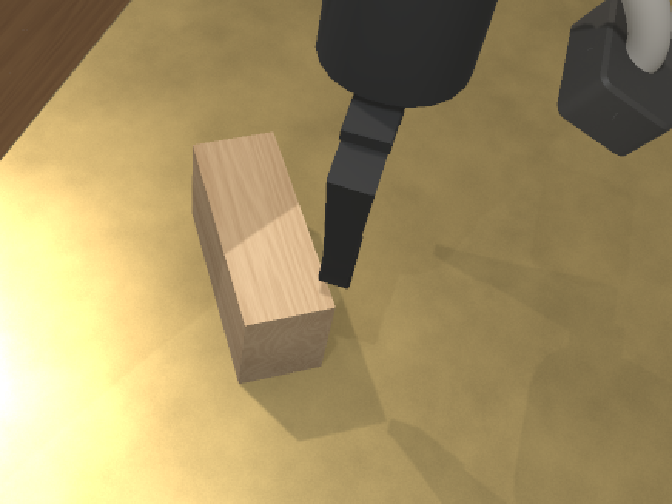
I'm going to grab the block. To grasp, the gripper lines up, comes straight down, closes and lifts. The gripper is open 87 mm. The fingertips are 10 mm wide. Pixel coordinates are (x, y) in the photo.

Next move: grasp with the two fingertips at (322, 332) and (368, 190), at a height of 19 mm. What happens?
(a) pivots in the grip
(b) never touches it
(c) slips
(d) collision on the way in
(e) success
d
